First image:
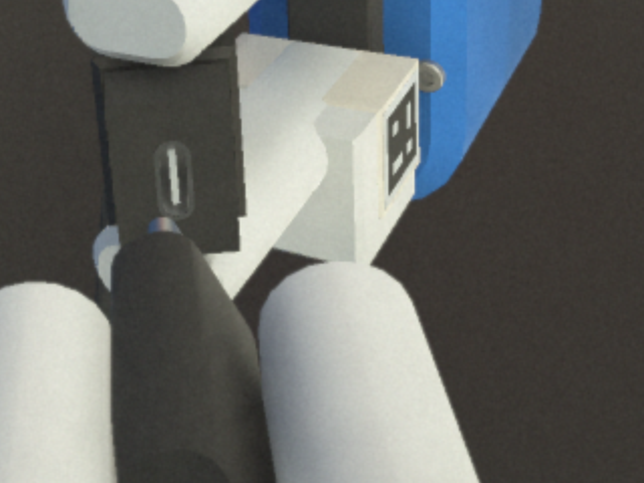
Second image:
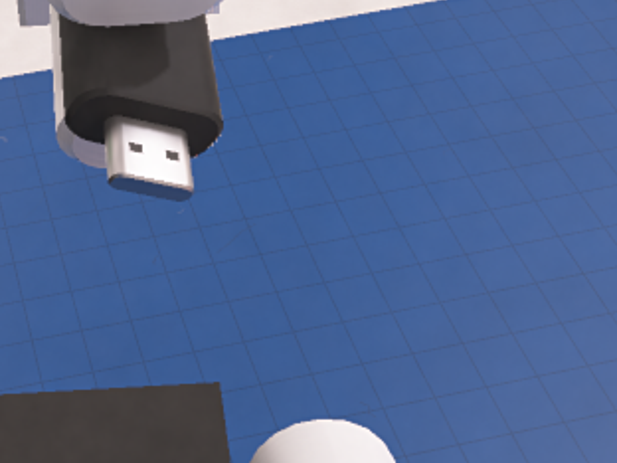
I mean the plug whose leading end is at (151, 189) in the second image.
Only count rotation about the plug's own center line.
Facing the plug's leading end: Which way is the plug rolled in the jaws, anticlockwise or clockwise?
clockwise
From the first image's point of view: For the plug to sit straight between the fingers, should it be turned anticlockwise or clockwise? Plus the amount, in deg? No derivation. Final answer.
clockwise, 24.4°
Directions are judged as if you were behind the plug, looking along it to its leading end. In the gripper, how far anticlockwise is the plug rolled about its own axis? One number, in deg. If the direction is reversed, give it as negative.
+24.4
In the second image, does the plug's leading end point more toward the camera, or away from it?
toward
